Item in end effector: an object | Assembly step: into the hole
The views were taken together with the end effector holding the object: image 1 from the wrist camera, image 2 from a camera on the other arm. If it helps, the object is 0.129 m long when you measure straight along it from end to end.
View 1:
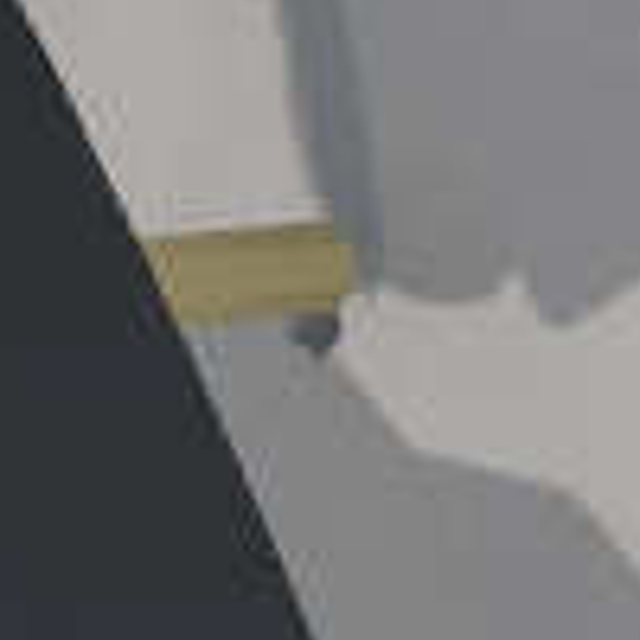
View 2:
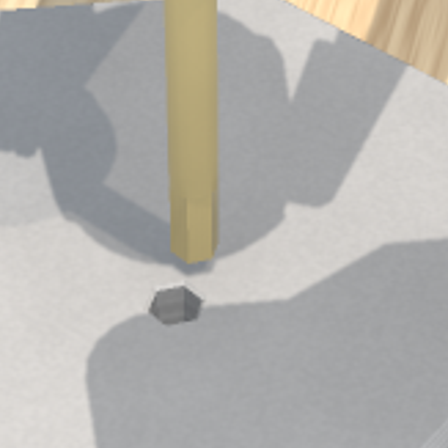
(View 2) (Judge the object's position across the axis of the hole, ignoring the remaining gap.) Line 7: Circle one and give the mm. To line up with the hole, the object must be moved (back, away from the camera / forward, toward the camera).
Forward, toward the camera, 5.5 mm
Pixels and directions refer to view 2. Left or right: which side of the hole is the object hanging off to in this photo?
right
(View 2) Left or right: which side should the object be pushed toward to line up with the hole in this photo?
left
